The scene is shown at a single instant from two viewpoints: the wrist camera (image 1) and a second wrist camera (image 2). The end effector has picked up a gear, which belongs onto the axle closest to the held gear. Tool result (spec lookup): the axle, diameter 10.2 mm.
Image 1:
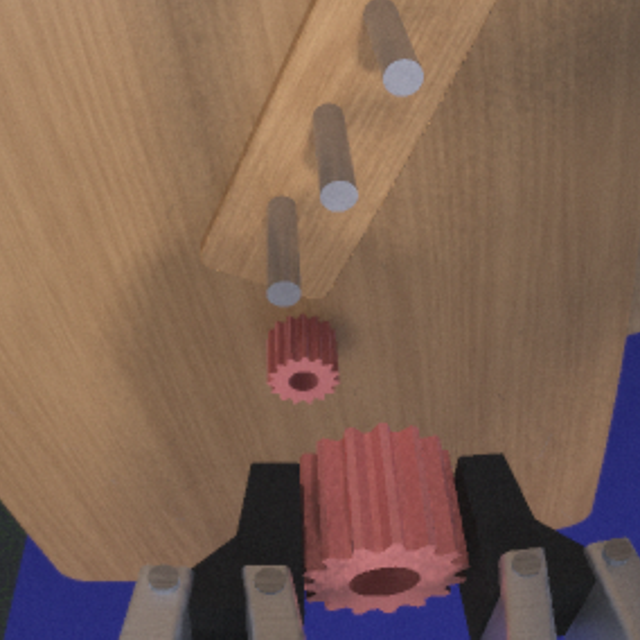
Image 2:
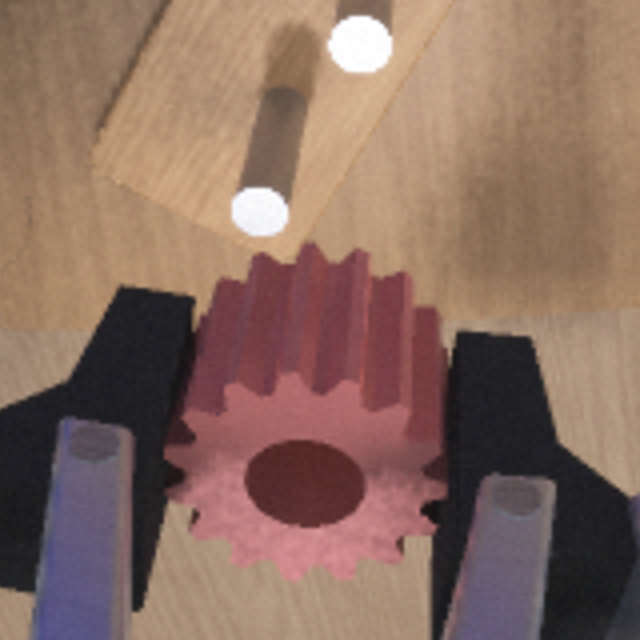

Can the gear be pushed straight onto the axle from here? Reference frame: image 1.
Yes. It's lined up and straight, so slide it straight on.
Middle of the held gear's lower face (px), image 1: [373, 468]
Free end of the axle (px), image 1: [339, 196]
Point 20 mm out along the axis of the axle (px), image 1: [345, 243]
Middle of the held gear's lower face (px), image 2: [321, 347]
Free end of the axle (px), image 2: [360, 45]
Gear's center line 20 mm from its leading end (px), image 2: [307, 461]
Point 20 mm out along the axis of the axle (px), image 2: [354, 96]
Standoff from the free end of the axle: 86.1 mm
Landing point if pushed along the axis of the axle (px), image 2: [360, 44]
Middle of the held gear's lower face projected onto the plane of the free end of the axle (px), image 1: [339, 196]
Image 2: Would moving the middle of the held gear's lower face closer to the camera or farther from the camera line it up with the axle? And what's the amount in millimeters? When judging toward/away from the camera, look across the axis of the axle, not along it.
Farther, 0.1 mm
